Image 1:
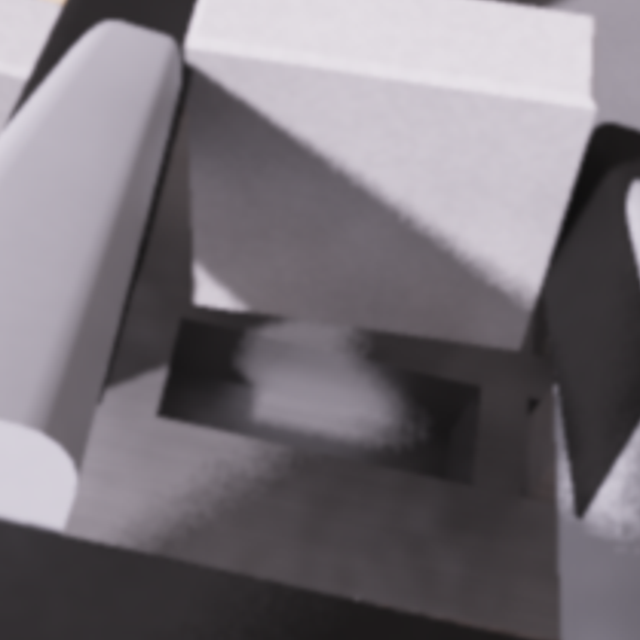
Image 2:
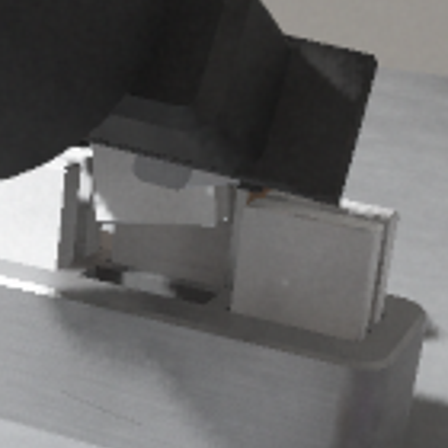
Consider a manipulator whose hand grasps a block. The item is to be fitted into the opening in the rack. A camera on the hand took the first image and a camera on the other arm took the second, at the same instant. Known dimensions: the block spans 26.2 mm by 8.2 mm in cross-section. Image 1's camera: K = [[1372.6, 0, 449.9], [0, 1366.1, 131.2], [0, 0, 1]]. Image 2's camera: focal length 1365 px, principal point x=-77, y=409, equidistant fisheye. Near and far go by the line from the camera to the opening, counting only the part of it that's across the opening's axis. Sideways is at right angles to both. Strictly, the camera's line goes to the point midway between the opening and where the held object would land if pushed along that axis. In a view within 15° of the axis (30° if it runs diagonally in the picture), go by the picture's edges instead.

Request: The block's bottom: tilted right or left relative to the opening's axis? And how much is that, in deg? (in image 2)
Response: right, 9 degrees
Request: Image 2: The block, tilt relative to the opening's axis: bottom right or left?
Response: right
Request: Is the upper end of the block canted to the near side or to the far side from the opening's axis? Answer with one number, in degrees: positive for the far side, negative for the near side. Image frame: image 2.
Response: 4
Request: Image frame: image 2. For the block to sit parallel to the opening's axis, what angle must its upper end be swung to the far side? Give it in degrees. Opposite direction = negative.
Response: -4
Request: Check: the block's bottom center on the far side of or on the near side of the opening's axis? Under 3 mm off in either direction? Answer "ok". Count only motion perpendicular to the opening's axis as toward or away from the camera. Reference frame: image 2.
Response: far side
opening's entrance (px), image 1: x=325, y=401
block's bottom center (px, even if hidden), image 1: x=364, y=288
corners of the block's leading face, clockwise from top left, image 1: x=221, y=232, x=517, y=275, x=511, y=347, x=203, y=302
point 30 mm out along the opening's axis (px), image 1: x=417, y=218
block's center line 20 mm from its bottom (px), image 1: x=384, y=137
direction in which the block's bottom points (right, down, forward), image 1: [-0.12, 0.63, 0.77]
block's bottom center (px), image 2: x=162, y=222
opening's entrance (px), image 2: x=148, y=284
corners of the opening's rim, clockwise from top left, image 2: x=77, y=275, x=96, y=265, x=219, y=293, x=203, y=304
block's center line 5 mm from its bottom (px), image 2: x=161, y=197
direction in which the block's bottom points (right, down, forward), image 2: [0.08, 0.95, 0.29]
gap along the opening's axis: 12 mm
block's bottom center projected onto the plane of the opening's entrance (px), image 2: x=155, y=279
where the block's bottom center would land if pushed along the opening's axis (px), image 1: x=331, y=357
